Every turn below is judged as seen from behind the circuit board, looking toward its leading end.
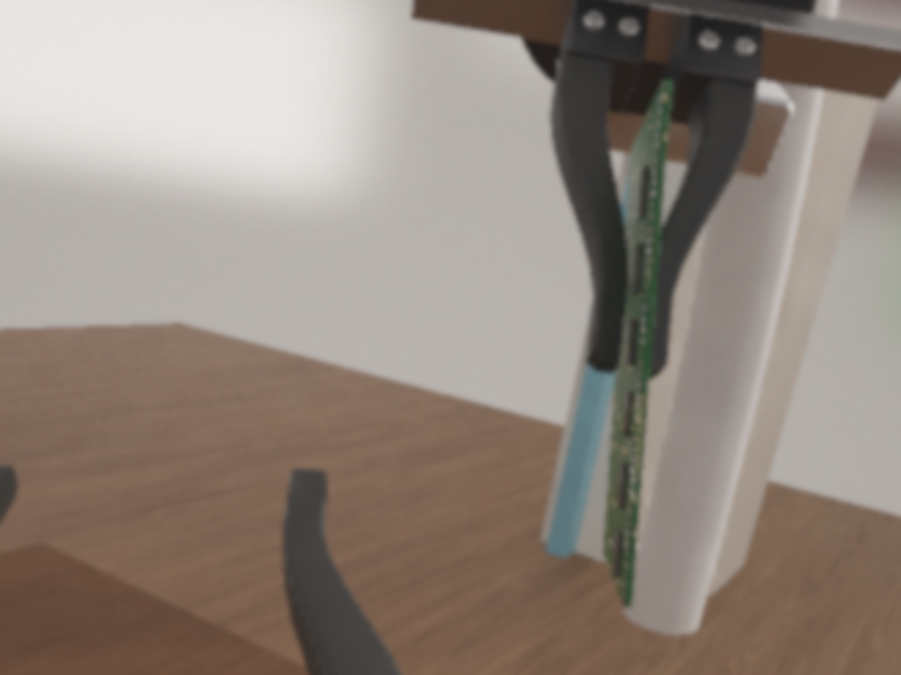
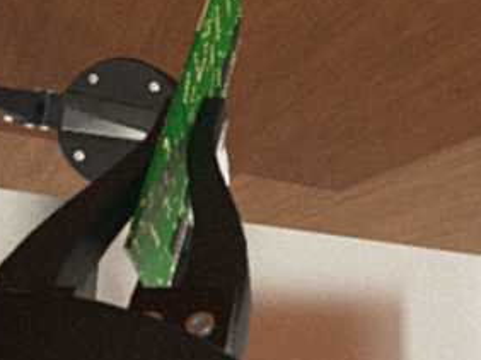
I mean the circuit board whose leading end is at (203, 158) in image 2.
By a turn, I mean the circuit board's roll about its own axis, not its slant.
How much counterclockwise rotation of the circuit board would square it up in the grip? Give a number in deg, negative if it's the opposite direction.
8
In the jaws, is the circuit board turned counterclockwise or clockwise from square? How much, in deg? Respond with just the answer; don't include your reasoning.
8° clockwise
